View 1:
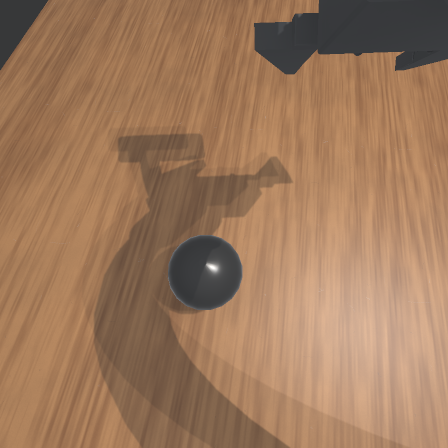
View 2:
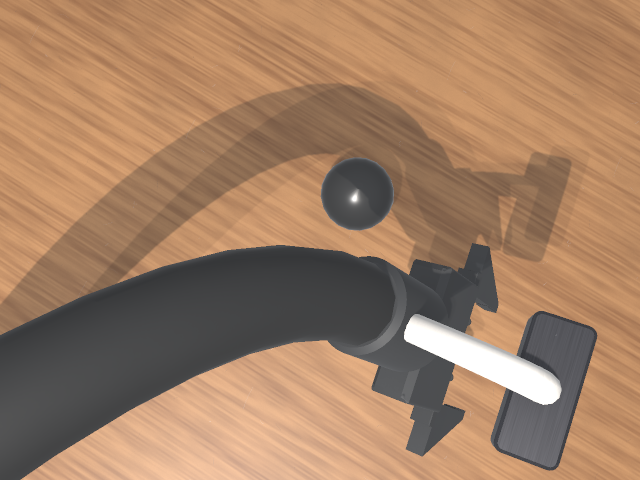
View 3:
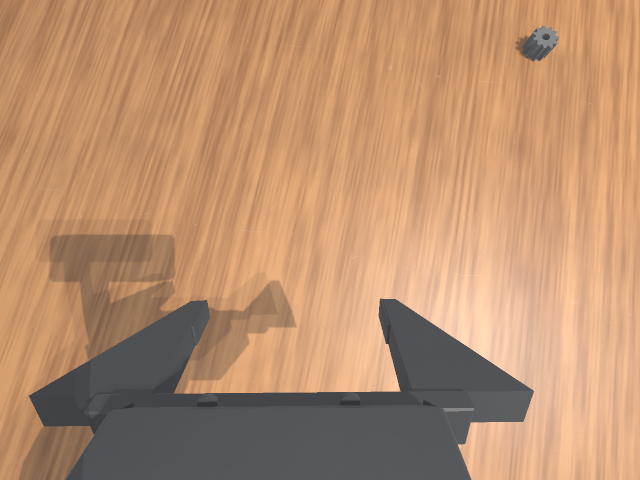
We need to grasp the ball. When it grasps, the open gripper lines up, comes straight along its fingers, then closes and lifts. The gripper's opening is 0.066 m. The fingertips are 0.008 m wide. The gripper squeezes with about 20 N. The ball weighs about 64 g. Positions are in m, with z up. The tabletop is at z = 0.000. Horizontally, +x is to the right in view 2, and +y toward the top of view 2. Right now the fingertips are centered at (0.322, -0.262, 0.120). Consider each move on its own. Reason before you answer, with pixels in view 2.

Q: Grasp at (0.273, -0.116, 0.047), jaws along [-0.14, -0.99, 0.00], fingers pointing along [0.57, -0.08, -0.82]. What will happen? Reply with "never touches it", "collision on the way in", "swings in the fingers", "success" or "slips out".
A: Open fingertips: (381, 210) and (391, 129)
Their height above the table: 0.047 m
Way in: a finger hits the ball at (370, 207).
Answer: collision on the way in

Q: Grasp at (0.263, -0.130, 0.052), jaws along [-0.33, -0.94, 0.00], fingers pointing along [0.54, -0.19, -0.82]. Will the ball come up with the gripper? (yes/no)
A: Open fingertips: (360, 223) and (387, 145)
Their height above the table: 0.052 m
Way in: clear.
The fingers overlap it by 0.011 m from their tips.
They meet a corner or a slope.
That's too steep for friction to hold.
Answer: no

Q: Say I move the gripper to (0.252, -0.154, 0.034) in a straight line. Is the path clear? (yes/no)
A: Path of the gripper's tip: (475, 359) to (359, 220)
Height above the table: 0.120 m to 0.034 m
After 0.128 m, a finger hits the ball at (387, 195).
Answer: no

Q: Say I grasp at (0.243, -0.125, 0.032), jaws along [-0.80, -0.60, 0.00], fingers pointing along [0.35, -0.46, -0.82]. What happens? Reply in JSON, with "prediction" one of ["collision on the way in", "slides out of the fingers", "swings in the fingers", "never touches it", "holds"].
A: Open fingertips: (314, 209) and (379, 161)
Their height above the table: 0.032 m
Way in: clear.
The fingers overlap it by 0.021 m from their tips.
Width at the pads: 0.055 m
Once gripped, the pads press on it about 20° from head-on.
Weight: about 64 g
Center of mass: (357, 194)
The pads can hold that.
Answer: {"prediction": "holds"}

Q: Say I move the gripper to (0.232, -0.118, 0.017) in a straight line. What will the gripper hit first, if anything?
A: Path of the gripper's tip: (475, 359) to (333, 180)
Height above the table: 0.120 m to 0.017 m
After 0.130 m, a finger hits the ball at (384, 192).
Answer: The ball

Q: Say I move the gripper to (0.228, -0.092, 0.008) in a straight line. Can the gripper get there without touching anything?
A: Path of the gripper's tip: (475, 359) to (329, 153)
Height above the table: 0.120 m to 0.008 m
After 0.139 m, a finger hits the ball at (385, 179).
Answer: No.
